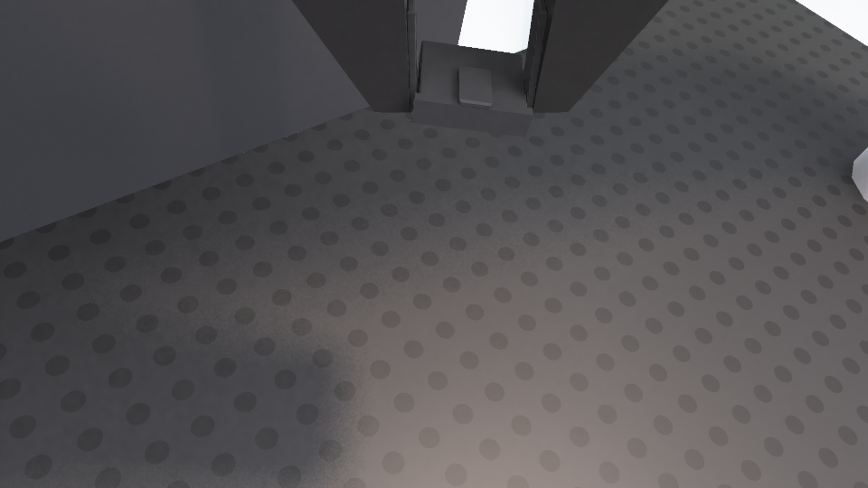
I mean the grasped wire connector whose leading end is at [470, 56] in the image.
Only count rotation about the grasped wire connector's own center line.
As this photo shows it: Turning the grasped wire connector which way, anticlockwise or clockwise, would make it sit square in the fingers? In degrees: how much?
Anticlockwise, 9°

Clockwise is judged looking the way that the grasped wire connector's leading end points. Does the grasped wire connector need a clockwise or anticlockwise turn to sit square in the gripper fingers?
Anticlockwise

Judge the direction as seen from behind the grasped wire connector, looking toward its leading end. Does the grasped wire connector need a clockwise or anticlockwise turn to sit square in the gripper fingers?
Anticlockwise

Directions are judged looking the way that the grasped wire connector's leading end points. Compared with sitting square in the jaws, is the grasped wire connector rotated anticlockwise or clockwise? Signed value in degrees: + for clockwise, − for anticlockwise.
+9
